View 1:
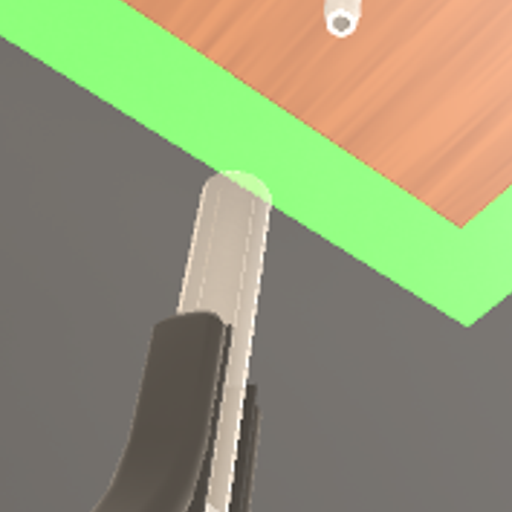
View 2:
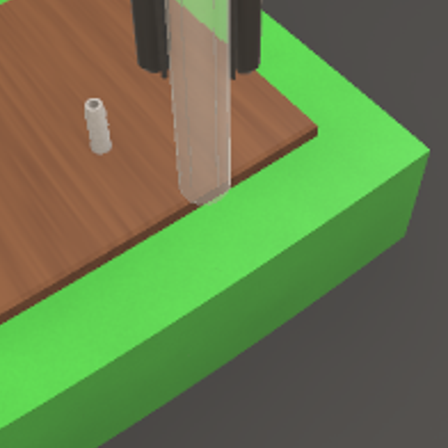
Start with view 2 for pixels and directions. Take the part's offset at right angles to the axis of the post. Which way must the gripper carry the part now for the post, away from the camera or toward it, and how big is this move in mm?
Away from the camera, 23.3 mm.
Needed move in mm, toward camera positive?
-23.3 mm
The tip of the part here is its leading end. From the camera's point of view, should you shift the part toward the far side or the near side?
The far side
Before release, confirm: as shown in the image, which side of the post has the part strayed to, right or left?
Right
